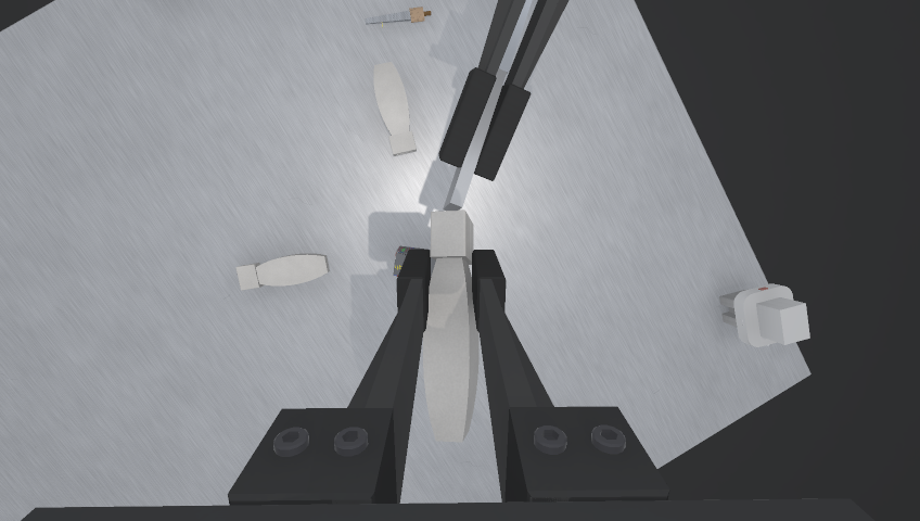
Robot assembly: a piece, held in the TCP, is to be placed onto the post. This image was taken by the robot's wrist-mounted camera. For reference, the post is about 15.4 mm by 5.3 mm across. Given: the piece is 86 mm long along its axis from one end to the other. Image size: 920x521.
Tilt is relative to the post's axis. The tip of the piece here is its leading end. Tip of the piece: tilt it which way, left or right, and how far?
18° to the right
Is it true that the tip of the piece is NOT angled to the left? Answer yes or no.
no
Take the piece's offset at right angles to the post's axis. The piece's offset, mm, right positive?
2 mm
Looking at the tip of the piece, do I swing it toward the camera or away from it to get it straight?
Toward
